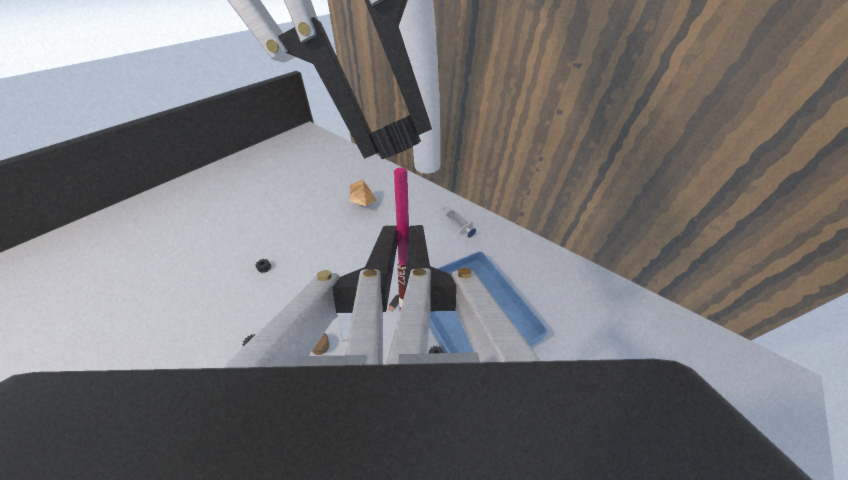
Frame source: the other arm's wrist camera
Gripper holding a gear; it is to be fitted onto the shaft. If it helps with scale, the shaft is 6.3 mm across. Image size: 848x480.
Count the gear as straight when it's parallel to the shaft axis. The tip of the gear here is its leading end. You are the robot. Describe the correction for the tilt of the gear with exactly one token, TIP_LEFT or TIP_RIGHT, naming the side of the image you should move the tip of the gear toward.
TIP_LEFT
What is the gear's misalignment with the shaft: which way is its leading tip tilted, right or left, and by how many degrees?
Right, 22 degrees
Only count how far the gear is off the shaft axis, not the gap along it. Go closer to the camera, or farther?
Closer.
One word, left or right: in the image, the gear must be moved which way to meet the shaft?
left
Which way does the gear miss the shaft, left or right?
right
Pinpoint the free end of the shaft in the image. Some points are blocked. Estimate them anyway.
x=400, y=168
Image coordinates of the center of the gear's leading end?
x=401, y=150
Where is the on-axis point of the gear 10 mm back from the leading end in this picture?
x=392, y=129
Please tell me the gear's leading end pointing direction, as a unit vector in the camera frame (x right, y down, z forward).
[0.38, 0.84, 0.39]
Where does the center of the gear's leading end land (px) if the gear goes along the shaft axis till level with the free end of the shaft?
x=401, y=163
